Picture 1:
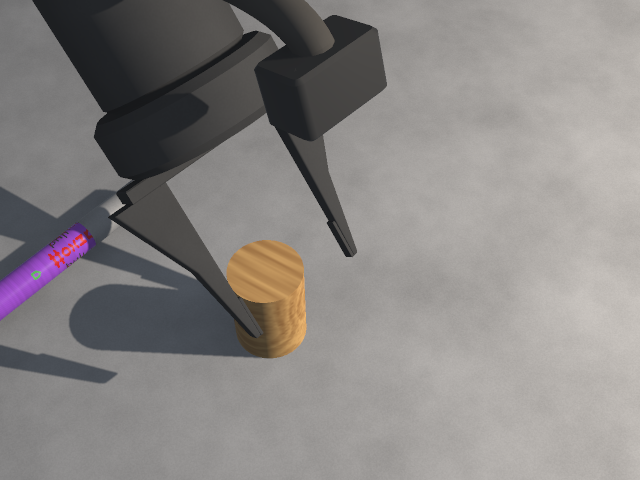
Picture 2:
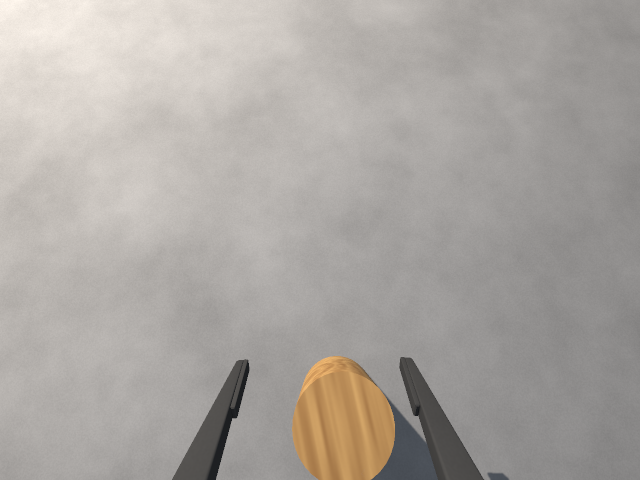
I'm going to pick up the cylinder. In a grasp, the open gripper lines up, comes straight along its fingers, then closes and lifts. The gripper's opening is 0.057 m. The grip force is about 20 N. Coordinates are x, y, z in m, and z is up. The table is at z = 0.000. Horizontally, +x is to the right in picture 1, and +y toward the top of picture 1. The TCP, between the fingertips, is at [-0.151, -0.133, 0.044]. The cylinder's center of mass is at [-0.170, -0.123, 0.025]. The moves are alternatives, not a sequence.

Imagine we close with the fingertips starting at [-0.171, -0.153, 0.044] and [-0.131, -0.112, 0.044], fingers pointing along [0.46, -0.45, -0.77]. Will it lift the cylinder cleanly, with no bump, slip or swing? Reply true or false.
false

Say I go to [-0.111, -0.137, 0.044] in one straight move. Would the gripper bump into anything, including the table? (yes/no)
no

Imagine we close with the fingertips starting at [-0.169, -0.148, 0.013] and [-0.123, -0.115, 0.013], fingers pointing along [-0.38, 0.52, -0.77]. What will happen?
The fingers miss it, and close on air.

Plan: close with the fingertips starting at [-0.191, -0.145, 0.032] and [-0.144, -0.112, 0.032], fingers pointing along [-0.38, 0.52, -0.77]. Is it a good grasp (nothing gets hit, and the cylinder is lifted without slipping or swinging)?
Yes

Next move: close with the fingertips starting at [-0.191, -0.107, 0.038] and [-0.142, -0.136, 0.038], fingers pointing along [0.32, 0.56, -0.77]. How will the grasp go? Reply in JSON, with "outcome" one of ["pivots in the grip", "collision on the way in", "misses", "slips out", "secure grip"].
{"outcome": "secure grip"}

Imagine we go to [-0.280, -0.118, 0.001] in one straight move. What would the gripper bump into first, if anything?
The cylinder

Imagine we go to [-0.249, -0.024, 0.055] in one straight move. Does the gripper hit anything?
No

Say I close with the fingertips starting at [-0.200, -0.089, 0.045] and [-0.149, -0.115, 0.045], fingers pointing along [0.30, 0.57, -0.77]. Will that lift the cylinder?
No.

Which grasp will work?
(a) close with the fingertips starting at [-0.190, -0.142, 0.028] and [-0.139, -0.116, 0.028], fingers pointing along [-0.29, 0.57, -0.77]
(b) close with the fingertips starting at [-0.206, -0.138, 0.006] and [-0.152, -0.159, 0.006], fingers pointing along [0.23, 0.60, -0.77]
(a)

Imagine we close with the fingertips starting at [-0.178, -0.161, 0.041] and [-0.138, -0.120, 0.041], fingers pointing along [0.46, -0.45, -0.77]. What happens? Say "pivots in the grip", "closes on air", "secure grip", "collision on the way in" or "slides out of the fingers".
slides out of the fingers
